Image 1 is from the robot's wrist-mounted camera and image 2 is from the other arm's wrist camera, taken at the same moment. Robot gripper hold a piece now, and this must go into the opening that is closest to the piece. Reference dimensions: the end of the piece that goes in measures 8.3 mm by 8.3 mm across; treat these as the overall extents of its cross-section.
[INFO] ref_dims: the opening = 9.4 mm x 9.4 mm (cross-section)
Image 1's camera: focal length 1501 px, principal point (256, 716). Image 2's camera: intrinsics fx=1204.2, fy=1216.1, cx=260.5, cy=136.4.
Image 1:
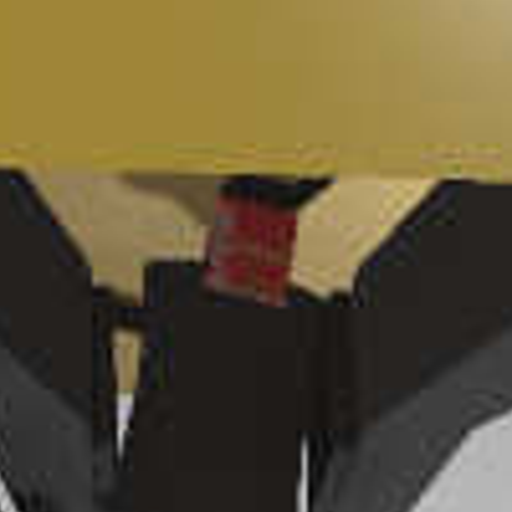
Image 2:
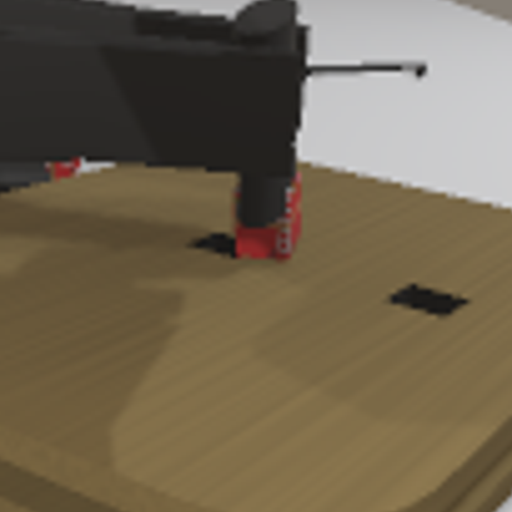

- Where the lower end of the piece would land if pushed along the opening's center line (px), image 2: (267, 253)
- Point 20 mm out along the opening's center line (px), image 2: (238, 116)

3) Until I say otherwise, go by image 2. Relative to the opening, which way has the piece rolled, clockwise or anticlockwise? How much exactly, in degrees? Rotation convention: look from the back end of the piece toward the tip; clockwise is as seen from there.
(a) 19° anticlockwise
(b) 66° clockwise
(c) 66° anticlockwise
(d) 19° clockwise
a

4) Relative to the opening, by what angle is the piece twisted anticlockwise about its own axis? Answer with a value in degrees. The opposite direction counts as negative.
19
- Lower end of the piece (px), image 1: (252, 225)
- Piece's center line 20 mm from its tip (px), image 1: (223, 395)
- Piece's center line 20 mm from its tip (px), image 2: (267, 121)
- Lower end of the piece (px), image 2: (268, 246)

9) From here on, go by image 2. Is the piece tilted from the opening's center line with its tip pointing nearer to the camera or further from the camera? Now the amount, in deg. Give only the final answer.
Further, 9°

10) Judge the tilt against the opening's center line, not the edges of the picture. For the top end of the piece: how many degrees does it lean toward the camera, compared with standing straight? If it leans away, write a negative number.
+9°
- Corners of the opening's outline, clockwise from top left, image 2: (185, 244), (219, 231), (269, 245), (236, 259)
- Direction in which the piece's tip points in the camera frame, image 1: [0.14, -0.95, 0.27]

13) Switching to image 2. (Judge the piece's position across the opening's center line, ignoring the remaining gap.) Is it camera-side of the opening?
Yes.

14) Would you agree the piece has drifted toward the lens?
Yes
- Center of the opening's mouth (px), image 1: (276, 185)

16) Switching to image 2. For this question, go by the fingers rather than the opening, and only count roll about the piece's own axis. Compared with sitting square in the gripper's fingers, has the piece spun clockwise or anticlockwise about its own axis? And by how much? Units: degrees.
Clockwise, 9°

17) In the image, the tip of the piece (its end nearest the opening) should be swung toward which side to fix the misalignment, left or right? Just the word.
left

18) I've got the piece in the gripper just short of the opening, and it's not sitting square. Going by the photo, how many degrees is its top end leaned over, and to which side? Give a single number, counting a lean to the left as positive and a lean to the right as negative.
5°
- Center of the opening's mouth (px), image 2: (227, 244)

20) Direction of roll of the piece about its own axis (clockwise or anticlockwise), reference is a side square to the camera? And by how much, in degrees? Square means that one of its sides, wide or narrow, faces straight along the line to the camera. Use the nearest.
Can't tell exactly from this view: somewhere between 28° clockwise and 15° anticlockwise. I'd look again from closer, or from another side.
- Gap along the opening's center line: 1.1 mm
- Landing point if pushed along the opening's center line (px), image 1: (252, 216)
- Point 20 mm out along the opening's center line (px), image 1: (279, 371)

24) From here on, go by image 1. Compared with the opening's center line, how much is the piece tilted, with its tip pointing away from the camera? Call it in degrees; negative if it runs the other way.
6
